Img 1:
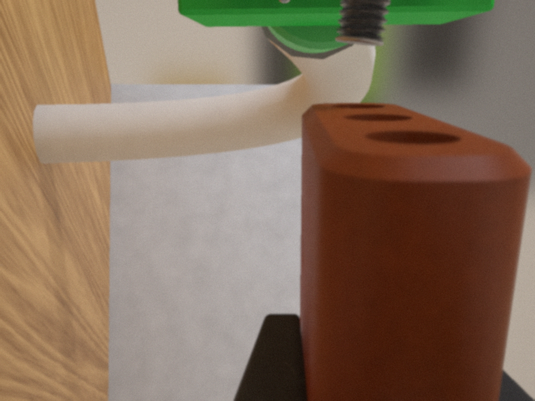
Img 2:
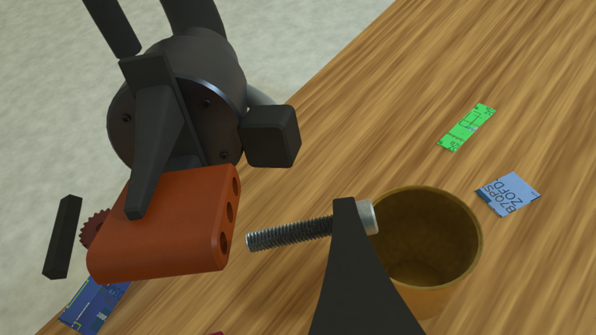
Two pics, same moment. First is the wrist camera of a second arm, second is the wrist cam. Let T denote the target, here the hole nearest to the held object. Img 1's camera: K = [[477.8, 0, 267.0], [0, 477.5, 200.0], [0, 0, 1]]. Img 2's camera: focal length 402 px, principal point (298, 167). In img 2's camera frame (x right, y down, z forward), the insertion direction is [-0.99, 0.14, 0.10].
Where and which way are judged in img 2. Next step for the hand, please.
Tilt the held object's tail end 5° down in the image and 5° away from the camera, pivoting on its tip. Move the held object 0.9 mm up in the image and 0.9 mm away from the camera. Then push it straight in.
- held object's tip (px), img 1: (358, 43)
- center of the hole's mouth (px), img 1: (357, 106)
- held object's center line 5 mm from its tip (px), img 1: (364, 10)
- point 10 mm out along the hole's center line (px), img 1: (360, 41)
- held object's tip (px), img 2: (248, 242)
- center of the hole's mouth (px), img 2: (223, 243)
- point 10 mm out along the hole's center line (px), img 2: (249, 239)
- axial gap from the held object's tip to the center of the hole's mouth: 9.8 mm
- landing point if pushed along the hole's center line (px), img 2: (223, 245)
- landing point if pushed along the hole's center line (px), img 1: (356, 105)
